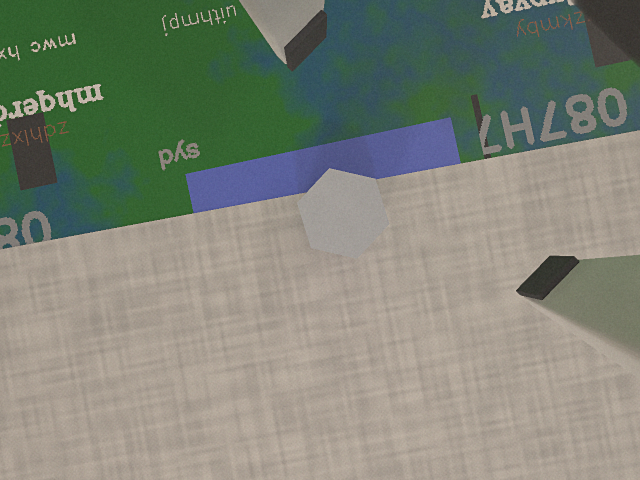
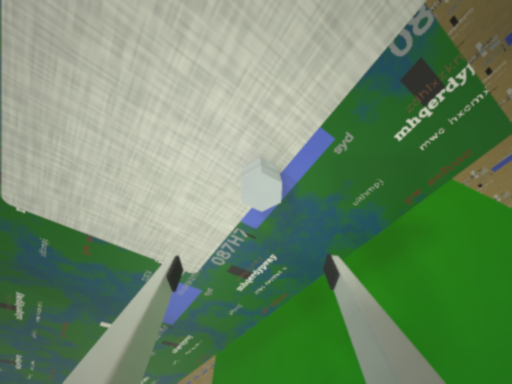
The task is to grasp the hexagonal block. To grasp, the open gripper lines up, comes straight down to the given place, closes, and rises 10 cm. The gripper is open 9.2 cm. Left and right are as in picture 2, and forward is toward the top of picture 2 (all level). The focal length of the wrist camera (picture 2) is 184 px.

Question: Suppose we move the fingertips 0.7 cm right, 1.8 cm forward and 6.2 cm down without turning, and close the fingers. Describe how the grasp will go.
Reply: It's held firmly, and lifts cleanly.

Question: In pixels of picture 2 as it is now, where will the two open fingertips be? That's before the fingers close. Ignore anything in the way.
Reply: (208, 188) and (312, 188)
